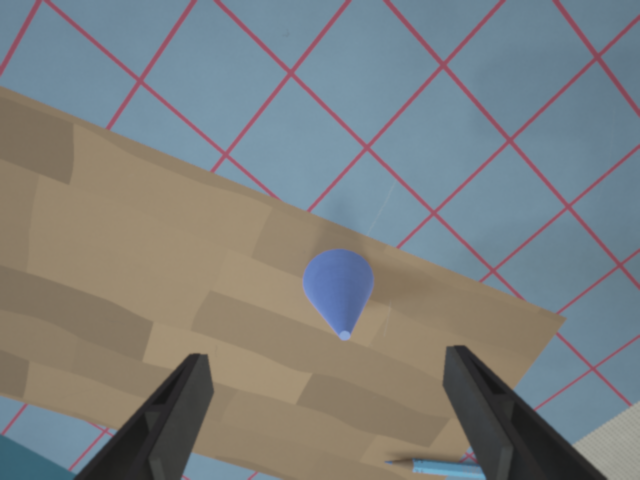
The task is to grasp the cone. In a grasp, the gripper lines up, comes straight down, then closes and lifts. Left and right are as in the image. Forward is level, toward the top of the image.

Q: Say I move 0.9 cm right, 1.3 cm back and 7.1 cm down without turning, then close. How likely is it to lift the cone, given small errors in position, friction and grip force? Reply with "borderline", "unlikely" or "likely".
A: likely

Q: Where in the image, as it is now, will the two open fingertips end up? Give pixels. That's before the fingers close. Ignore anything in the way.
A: (271, 298) and (411, 294)
